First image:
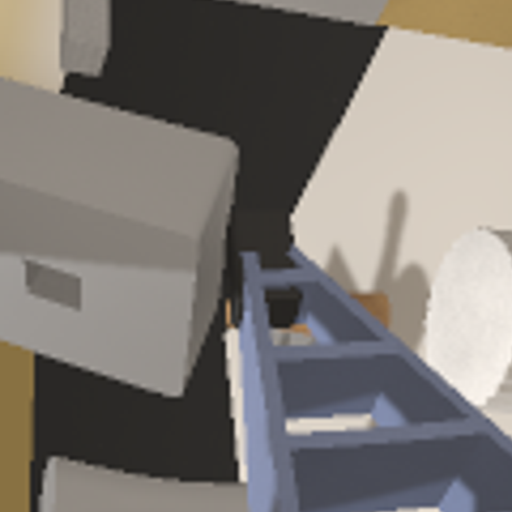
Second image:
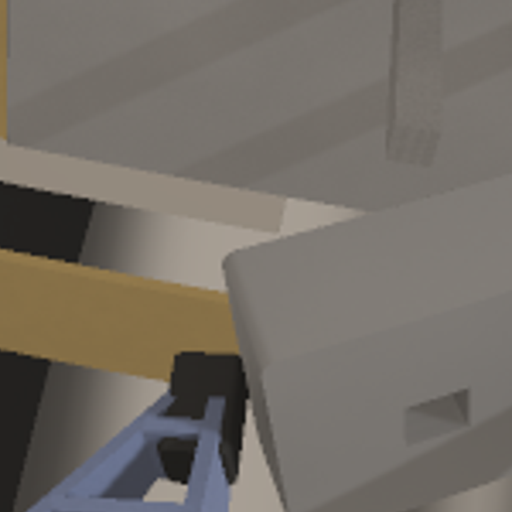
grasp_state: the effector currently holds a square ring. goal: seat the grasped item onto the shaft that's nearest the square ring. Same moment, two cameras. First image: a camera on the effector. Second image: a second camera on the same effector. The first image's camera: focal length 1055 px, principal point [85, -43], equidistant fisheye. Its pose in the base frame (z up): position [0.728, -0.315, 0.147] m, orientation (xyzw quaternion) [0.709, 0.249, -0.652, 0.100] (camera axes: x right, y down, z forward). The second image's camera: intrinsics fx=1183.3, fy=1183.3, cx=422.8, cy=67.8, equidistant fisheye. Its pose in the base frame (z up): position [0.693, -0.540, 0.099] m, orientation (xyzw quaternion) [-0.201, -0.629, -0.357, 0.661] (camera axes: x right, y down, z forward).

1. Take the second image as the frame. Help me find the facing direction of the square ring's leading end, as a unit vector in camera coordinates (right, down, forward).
[-0.36, -0.58, 0.73]
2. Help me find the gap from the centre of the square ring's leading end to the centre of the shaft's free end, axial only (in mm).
30.7
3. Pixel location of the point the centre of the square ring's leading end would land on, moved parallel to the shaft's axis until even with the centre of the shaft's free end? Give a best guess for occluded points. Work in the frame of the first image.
[99, 52]
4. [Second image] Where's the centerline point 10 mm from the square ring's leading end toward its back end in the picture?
[416, 374]
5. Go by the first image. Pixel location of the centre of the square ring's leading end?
[99, 197]
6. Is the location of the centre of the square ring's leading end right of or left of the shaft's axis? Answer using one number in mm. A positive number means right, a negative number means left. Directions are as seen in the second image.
-2.6
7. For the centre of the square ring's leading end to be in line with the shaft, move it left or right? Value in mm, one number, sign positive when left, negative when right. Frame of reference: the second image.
-2.6
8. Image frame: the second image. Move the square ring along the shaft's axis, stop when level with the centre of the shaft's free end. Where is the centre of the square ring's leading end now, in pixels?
[394, 153]
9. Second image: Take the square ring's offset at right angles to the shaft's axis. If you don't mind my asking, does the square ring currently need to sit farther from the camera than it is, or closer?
closer
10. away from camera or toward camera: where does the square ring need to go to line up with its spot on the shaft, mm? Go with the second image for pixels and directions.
toward camera, 1.4 mm
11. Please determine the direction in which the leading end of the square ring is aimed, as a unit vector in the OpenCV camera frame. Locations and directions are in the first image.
[0.38, -0.56, 0.74]
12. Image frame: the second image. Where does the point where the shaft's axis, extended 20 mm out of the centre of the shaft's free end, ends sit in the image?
[410, 247]
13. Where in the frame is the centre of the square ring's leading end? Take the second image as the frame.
[388, 315]
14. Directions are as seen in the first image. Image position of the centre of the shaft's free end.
[83, 58]
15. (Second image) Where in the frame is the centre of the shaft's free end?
[413, 146]
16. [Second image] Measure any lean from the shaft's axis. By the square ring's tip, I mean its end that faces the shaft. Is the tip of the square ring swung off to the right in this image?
No.
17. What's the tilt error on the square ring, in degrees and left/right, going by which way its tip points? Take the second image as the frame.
22° left
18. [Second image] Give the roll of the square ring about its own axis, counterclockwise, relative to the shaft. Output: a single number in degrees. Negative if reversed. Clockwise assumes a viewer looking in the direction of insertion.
14
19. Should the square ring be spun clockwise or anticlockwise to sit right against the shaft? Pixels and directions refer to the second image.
clockwise
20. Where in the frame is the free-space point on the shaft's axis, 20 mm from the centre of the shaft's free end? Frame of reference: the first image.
[82, 148]
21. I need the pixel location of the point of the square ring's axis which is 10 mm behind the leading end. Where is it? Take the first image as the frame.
[72, 248]
